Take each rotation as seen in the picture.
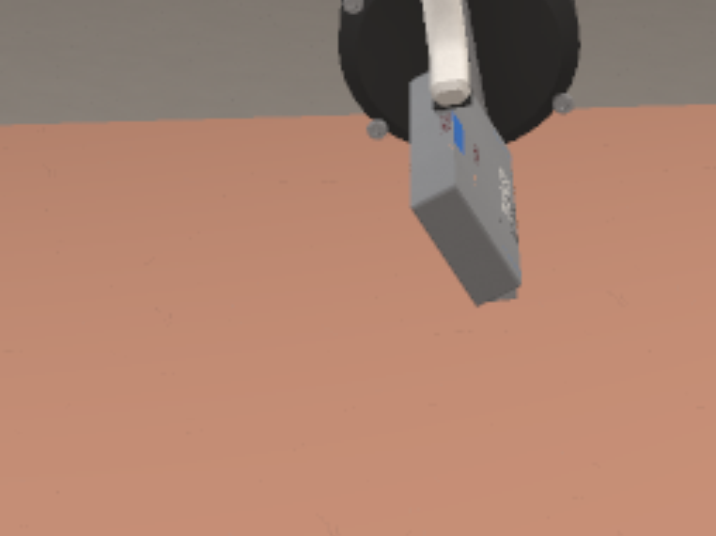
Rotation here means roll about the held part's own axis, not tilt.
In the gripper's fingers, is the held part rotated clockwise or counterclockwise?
Counterclockwise
